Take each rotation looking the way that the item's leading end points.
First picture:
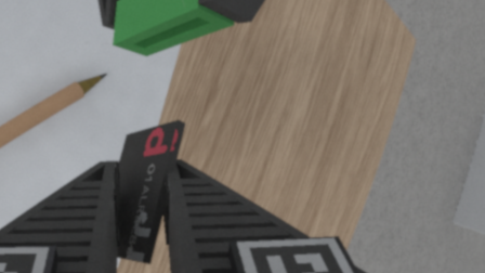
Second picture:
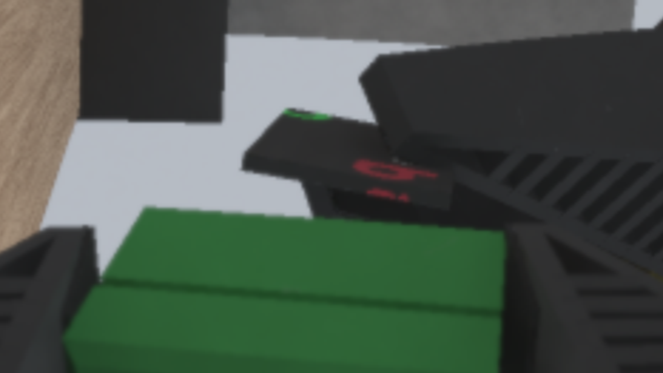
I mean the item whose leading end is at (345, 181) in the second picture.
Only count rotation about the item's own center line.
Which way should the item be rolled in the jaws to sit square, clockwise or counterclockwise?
counterclockwise
